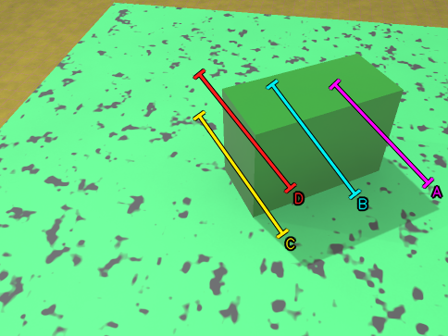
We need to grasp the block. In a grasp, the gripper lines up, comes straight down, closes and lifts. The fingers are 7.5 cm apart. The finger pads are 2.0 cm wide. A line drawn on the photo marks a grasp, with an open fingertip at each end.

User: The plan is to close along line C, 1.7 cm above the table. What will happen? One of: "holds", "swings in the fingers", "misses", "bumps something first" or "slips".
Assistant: holds
